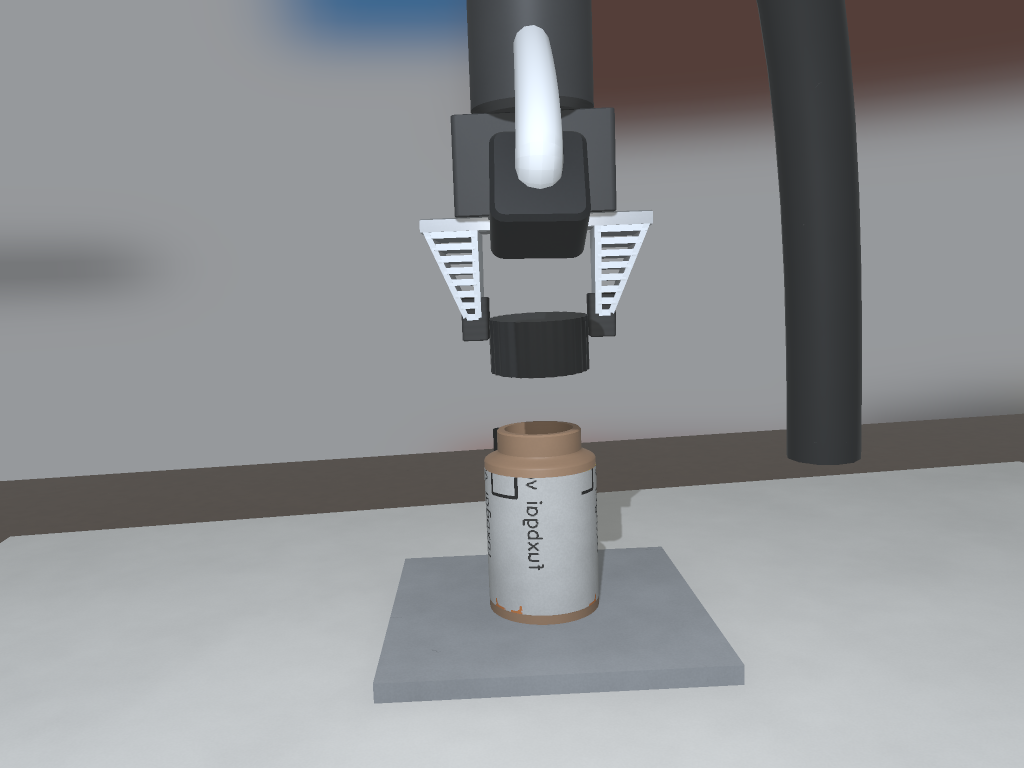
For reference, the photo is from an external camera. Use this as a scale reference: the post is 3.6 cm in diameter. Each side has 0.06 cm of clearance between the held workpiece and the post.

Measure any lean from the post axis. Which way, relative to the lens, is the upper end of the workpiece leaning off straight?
Toward the lens
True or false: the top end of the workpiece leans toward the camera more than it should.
True
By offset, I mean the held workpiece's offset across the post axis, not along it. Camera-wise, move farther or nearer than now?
Nearer
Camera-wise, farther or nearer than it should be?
Farther
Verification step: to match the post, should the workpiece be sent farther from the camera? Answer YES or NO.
NO
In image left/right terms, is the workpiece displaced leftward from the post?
No
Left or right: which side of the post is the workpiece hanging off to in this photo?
right
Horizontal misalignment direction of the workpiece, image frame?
right
